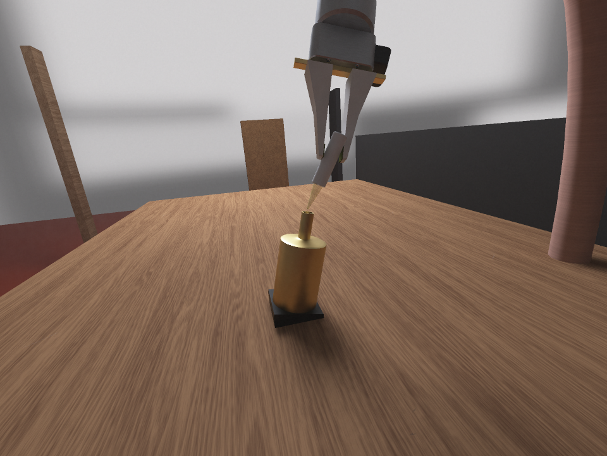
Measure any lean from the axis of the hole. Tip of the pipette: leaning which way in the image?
Left
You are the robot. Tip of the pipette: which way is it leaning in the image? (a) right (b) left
b
